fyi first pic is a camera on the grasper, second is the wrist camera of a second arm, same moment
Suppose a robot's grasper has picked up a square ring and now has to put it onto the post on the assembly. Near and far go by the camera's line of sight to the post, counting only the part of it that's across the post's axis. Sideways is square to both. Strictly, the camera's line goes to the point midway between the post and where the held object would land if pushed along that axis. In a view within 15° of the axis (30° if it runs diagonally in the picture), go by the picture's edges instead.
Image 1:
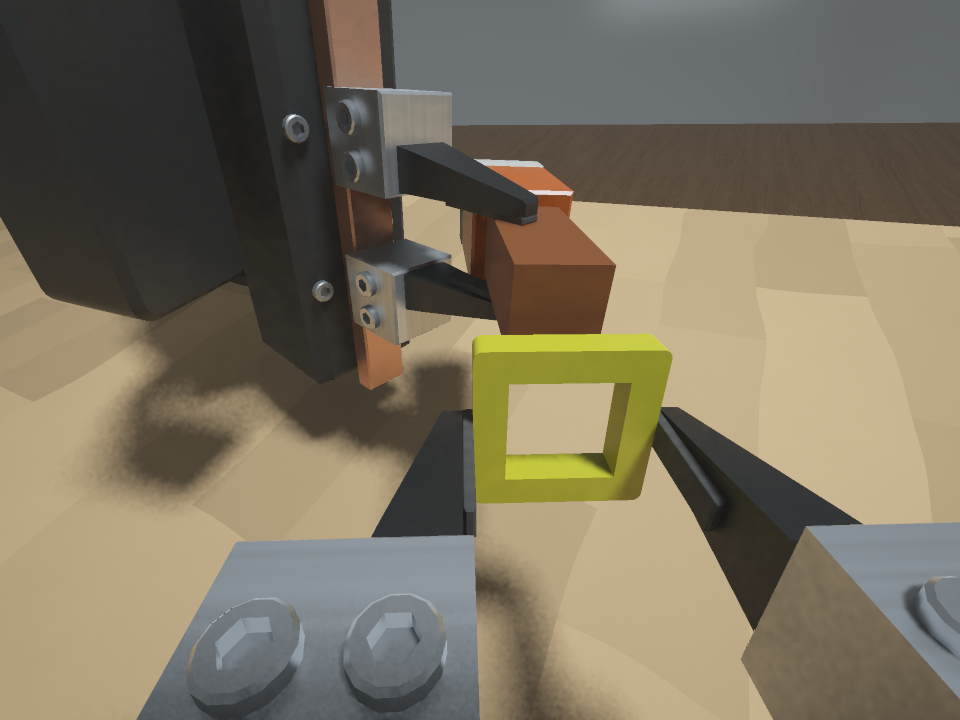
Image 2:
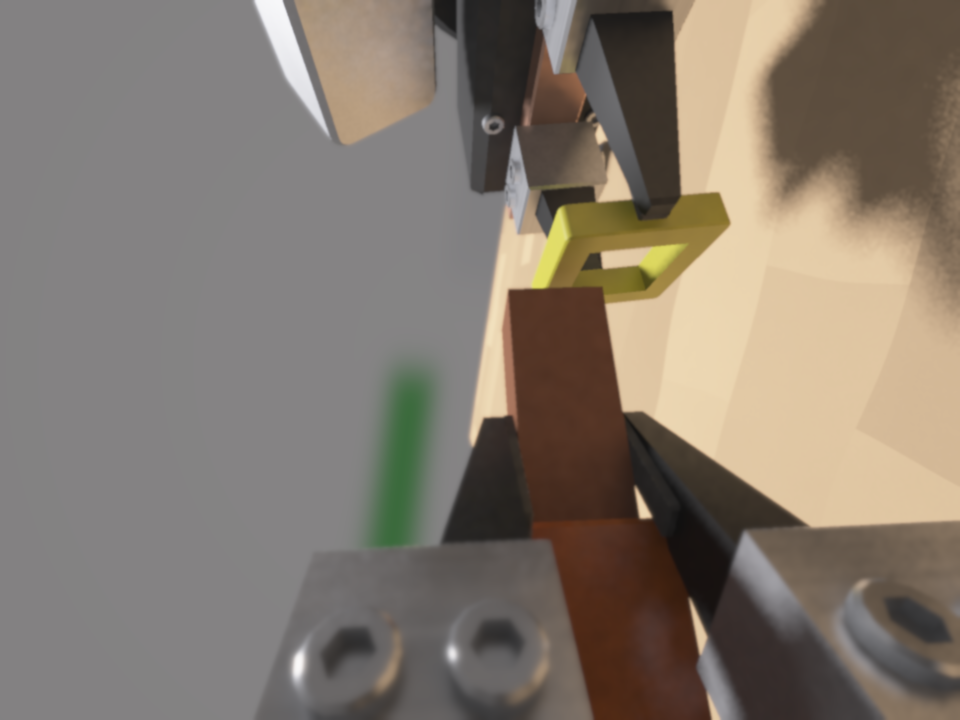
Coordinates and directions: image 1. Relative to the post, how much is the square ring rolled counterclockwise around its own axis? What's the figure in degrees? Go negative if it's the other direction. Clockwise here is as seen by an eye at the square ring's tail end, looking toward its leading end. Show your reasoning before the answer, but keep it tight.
Across its leading end, its midline runs from (472, 412) to (640, 410)
Matched to the post, that would run from (472, 410) to (639, 412)
So it's rolled about 2° counterclockwise
Final answer: +2
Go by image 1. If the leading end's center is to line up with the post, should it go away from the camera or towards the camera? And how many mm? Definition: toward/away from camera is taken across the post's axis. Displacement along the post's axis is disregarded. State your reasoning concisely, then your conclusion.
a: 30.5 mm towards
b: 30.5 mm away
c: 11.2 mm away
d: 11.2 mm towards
Image 1: leading end at (556, 411), post at (558, 311)
Image 2: leading end at (620, 274), post at (547, 309)
Let g be the gap along the axis, d the offset away from image 1's camera, and s the offset to the right in image 1
s ≈ -5.8 mm
In image 1 it looks 12.2 mm out along the axis: 0.51 g + 0.85 d + 0.08 s = 12.2
In image 2 it looks 4.2 mm out along the axis: 0.89 g - 0.29 d - 0.35 s = 4.2
Solving: g = 6.1 mm, d = 11.2 mm
Final answer: d
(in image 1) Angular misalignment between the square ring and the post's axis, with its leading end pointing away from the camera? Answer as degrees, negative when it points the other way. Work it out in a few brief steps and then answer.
If it were straight, the square ring would be seen about 43° from end-on
It's seen about 36° from end-on
Its tail end leans 43 - 36 = 7° towards the camera, so its leading end points away from the camera
Final answer: +7
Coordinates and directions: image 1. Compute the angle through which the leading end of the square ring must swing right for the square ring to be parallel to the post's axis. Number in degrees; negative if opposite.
0
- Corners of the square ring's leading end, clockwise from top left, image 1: (472, 334), (656, 332), (626, 474), (472, 478)
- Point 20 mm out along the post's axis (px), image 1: (608, 403)
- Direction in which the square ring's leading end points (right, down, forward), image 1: [-0.04, -0.45, 0.89]
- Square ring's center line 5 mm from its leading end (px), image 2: (613, 247)
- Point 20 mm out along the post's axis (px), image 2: (536, 206)
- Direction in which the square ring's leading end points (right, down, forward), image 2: [0.14, 0.95, -0.29]
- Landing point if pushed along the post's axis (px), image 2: (627, 307)
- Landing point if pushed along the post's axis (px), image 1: (547, 385)
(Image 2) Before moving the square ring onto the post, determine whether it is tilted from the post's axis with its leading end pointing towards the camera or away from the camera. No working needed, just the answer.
Away
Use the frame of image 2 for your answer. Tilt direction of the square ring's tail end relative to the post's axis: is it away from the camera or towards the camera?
Towards
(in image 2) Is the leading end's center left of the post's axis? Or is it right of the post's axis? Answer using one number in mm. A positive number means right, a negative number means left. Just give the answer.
+11.9
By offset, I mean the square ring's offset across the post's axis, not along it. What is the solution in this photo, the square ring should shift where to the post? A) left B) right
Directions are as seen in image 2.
A
